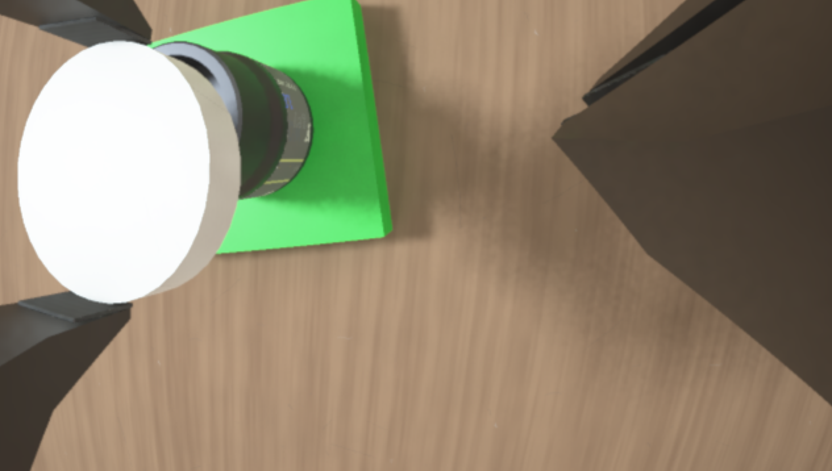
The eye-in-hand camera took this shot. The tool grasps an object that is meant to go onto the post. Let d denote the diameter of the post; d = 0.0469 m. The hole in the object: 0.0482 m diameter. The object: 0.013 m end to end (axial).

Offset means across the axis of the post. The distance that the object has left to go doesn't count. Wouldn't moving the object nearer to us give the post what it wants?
No
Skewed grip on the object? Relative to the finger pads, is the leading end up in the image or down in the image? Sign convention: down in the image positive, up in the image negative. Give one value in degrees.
0
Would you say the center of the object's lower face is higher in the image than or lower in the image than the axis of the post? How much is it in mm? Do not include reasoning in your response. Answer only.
lower, 13 mm
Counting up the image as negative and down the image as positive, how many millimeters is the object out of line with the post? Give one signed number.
+13 mm
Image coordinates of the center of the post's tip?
(168, 121)
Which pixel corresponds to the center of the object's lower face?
(136, 173)
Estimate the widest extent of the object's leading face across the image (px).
237 px
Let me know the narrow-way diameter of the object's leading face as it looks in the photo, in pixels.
183 px
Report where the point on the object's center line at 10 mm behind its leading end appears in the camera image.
(107, 171)
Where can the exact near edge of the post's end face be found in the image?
(237, 122)
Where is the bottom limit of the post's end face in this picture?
(165, 199)
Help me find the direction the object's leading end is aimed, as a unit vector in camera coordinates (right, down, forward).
[0.23, 0.05, 0.97]
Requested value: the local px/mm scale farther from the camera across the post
2.8
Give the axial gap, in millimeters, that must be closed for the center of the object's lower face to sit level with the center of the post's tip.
31 mm
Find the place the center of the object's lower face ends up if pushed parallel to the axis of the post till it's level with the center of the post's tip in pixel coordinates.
(205, 170)
